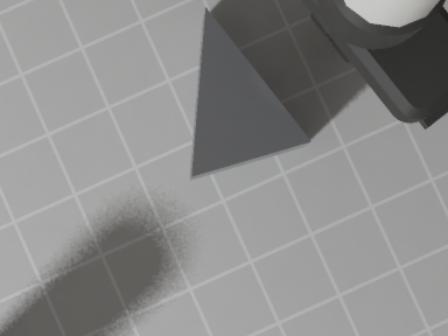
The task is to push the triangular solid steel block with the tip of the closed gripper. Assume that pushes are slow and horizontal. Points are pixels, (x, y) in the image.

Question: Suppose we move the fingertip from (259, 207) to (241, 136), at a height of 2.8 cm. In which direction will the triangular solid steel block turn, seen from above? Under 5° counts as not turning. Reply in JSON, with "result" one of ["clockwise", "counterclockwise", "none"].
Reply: {"result": "none"}
